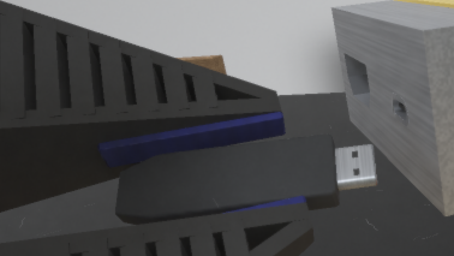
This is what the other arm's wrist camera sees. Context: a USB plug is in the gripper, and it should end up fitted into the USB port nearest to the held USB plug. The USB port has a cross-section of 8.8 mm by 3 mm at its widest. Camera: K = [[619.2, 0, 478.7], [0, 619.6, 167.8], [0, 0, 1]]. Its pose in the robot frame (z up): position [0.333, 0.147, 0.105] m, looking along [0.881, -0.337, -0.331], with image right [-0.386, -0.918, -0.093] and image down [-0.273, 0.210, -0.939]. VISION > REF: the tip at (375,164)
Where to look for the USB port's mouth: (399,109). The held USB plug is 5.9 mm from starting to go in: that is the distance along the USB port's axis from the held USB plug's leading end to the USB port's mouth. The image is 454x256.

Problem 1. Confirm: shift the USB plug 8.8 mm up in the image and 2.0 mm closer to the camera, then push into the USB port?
Not yet. Swing the USB plug's rear end 4.2° down in the image and 13.1° closer to the camera, pivoting on its tip. Turn it 40.8° counterclockwise, as seen from its rear end. Then make that move, and push it straight in.
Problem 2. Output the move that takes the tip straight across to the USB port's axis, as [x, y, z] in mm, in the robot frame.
[0.5, 0.0, 9.0]
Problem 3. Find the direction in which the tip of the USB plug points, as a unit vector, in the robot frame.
[-0.24, -0.97, -0.01]
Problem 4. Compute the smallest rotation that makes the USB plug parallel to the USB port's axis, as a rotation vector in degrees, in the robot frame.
[0, 0, 14]
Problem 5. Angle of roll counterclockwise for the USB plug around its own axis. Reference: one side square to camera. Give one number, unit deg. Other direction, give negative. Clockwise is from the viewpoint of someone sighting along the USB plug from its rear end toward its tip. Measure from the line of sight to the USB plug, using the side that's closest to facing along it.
31.4
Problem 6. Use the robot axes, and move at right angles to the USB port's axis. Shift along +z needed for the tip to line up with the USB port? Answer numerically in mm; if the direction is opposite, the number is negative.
9.0
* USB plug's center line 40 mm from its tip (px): (140,194)
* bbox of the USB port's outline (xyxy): [392, 97, 406, 120]
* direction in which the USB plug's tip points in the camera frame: [0.98, -0.13, 0.12]
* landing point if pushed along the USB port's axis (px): (407,157)
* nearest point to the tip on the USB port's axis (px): (367,115)
